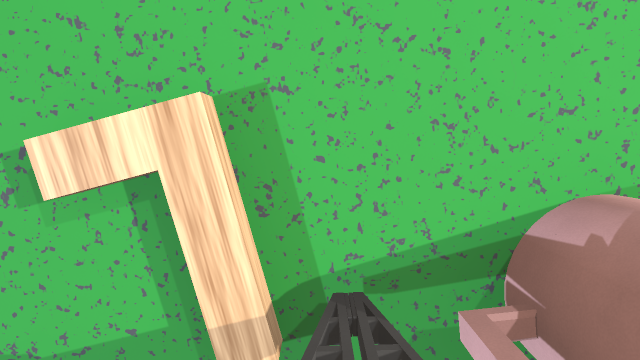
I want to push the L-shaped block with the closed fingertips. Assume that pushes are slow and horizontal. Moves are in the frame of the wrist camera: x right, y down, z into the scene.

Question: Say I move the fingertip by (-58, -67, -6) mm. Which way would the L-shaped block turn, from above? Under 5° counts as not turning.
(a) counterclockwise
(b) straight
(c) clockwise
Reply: a

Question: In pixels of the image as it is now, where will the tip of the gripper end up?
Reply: (207, 141)
